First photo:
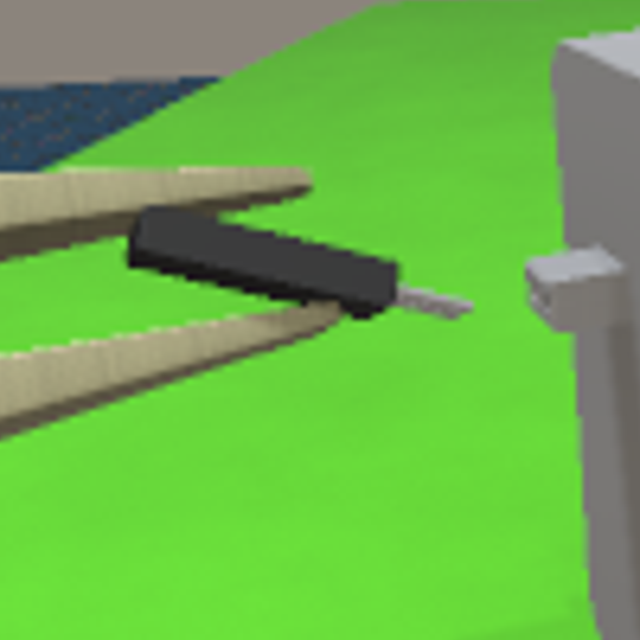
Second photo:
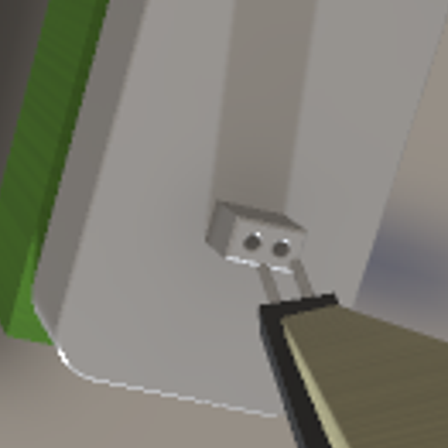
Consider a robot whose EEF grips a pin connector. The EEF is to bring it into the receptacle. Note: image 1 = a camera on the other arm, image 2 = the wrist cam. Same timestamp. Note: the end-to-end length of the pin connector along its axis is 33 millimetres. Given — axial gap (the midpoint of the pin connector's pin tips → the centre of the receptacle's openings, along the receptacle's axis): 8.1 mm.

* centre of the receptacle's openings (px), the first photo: (538, 296)
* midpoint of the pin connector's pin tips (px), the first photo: (463, 311)
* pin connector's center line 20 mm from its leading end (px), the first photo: (268, 265)
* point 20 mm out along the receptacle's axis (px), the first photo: (343, 330)
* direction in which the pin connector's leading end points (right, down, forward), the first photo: [0.96, 0.22, 0.19]
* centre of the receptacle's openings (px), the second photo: (267, 245)
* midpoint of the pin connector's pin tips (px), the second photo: (279, 265)
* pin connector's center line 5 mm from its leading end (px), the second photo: (289, 294)
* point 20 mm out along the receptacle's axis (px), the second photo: (333, 297)
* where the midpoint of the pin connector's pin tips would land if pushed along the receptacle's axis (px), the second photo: (254, 246)
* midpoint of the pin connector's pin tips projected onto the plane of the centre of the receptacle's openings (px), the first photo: (542, 297)

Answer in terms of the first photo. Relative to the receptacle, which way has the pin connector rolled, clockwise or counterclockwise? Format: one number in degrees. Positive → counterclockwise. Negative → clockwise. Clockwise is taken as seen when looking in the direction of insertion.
27.1

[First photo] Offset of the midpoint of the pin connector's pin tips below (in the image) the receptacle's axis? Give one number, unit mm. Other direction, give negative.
0.2

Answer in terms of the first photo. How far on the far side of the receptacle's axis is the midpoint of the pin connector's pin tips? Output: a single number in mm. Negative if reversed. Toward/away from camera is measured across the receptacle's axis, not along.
-1.5

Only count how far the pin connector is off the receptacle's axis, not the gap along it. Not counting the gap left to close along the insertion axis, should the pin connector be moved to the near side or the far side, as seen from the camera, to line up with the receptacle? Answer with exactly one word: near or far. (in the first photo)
far

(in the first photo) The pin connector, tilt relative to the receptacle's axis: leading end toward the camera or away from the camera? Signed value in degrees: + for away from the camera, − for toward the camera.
6.5

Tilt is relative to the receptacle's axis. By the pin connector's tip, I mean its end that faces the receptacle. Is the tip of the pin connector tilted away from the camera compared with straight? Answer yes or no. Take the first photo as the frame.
yes

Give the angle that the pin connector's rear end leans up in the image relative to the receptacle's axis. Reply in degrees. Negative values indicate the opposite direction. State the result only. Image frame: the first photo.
21.8

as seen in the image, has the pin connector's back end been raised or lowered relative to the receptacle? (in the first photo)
it's been raised.
